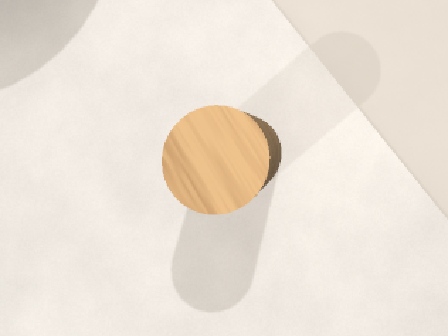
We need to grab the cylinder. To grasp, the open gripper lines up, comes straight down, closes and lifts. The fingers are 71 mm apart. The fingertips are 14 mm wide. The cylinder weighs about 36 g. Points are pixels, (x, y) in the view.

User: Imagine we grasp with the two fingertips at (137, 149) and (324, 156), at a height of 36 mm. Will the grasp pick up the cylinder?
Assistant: Yes
